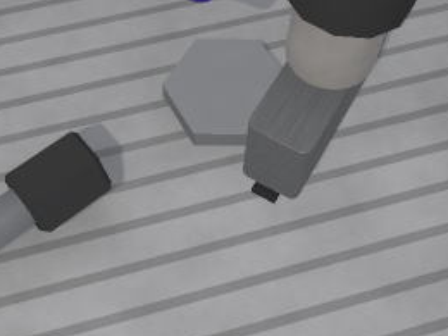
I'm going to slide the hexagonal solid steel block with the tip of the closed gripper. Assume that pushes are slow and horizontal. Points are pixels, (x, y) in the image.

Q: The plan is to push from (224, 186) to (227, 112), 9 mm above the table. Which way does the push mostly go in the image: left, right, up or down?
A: up

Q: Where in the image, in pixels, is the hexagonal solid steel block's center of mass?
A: (227, 91)

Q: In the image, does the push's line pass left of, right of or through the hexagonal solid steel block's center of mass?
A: Through it

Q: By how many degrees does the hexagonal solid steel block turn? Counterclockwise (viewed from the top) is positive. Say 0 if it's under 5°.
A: 0
